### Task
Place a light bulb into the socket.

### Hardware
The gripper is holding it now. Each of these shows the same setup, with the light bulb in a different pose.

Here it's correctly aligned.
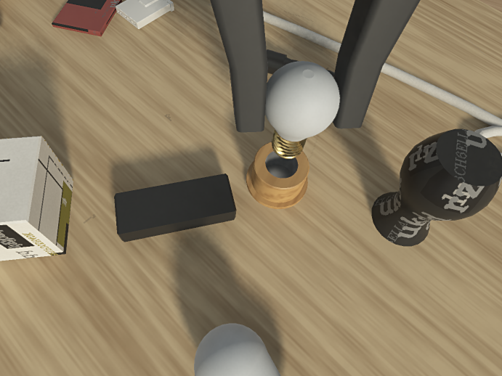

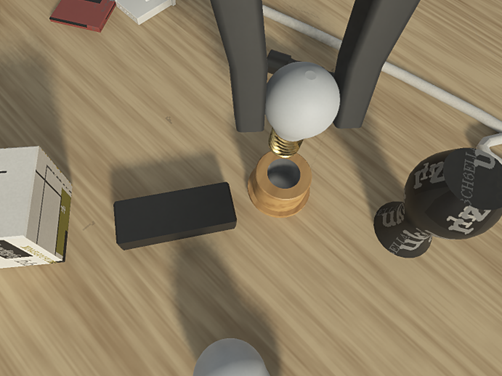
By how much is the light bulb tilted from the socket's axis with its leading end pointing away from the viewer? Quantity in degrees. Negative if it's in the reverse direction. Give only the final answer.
-2
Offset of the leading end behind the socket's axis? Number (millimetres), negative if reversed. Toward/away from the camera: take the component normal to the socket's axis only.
+4.8
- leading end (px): [283, 144]

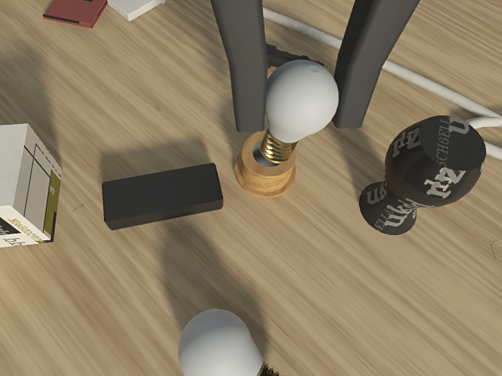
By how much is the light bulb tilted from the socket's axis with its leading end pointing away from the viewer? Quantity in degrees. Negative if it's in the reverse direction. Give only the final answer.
-11
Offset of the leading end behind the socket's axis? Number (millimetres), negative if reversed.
-6.7
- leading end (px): [274, 151]

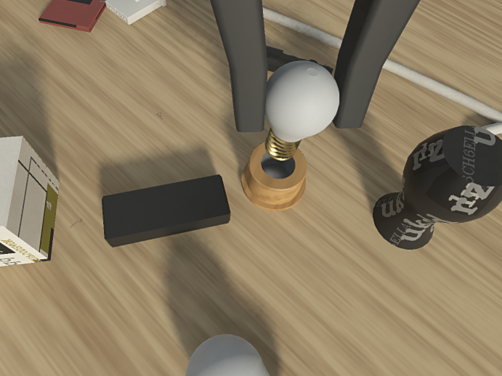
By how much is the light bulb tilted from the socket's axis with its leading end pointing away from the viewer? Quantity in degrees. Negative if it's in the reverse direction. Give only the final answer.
-5
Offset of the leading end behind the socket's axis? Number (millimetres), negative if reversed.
+2.5
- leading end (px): [279, 147]

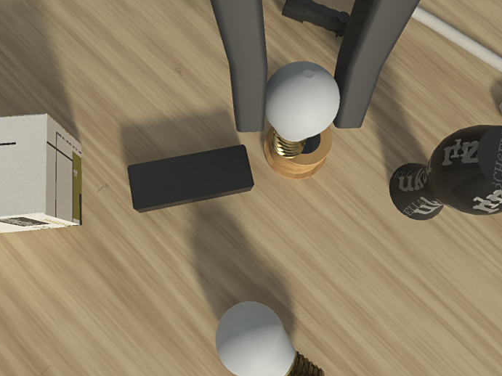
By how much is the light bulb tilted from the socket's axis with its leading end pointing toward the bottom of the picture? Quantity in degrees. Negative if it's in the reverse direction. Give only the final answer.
+15
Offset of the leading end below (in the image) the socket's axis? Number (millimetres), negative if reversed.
+4.1
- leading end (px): [287, 145]

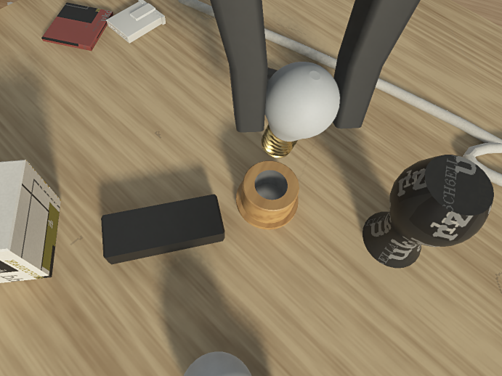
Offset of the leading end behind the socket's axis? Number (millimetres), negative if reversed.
+7.9
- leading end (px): [275, 145]
